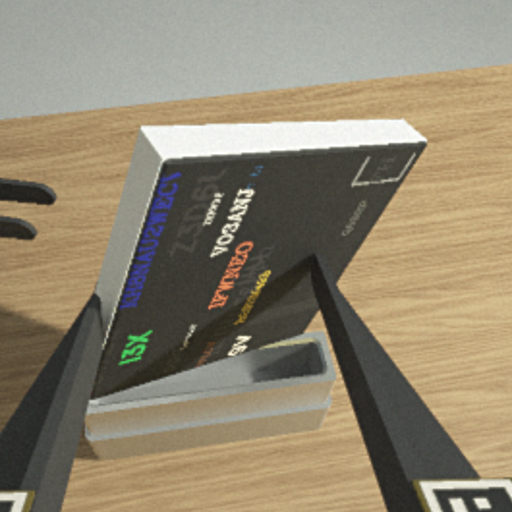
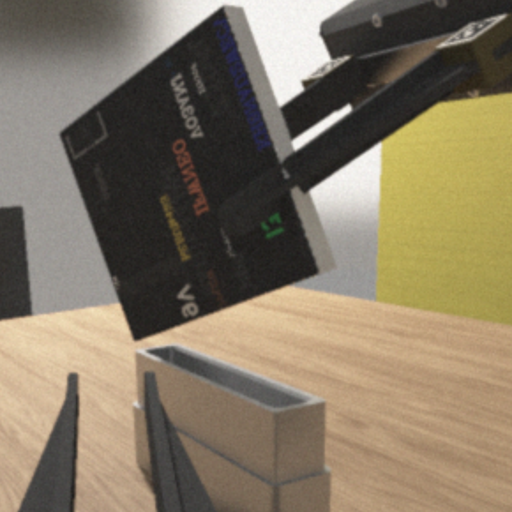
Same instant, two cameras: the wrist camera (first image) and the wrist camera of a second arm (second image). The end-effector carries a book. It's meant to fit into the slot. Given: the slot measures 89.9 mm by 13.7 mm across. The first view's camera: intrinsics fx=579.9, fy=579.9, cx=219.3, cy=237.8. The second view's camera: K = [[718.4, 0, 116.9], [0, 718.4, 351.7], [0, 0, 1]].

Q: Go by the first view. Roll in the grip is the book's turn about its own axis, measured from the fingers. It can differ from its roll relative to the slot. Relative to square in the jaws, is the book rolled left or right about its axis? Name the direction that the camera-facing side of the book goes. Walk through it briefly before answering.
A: Across its leading end, its midline runs from (193,337) to (208,362)
Square in the fingers, that would run from (200,337) to (201,363)
So it's rolled about 30° right
Final answer: right
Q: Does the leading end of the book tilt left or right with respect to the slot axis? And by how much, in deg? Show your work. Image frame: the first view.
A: Leading end at (201,350)
50 mm back along its center line: (251,248)
If it were straight, that would be at (197,270)
The difference has a component of 56.0 px right
At about 3.49 px/mm, that's 56.0 / 3.49 = 16.0 mm
Its back end leans asin(16.0 / 50) = 19° that way, so its leading end points left
Final answer: left, 19°
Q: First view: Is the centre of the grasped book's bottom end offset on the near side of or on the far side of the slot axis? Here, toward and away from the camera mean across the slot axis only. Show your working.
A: The first view: leading end at (201,350), slot at (207,370)
The second view: leading end at (224,309), slot at (216,371)
Let g be the gap along the axis, d the offset away from the first view's camera, and s the offset to the right in the first view
s ≈ -1.9 mm
In the first view it looks 7.1 mm out along the axis: 0.4 g + 0.91 d + 0.01 s = 7.1
In the second view it looks 22.6 mm out along the axis: 0.96 g - 0.13 d + 0.25 s = 22.6
Solving: g = 23.7 mm, d = -2.6 mm
Final answer: near side
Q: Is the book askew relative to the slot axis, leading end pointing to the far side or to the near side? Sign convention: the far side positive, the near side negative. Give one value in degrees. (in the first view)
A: -11
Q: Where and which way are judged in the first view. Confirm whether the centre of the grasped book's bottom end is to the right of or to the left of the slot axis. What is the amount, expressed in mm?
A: left, 1.9 mm
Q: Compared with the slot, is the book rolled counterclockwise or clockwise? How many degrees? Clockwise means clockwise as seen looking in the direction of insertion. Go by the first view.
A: counterclockwise, 21°
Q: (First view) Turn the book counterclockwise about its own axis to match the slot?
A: no
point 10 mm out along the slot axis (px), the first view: (206,359)
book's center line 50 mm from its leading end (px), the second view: (177,180)
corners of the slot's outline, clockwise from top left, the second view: (145,350), (173,345), (311,399), (276,407)
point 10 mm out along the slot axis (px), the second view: (216,345)
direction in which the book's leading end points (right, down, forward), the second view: [0.34, 0.94, 0.00]
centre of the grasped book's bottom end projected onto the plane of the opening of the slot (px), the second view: (225,371)
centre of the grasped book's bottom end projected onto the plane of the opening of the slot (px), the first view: (202,377)
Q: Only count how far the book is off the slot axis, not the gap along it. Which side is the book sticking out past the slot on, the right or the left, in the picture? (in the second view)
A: right
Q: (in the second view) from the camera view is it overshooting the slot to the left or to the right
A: to the right
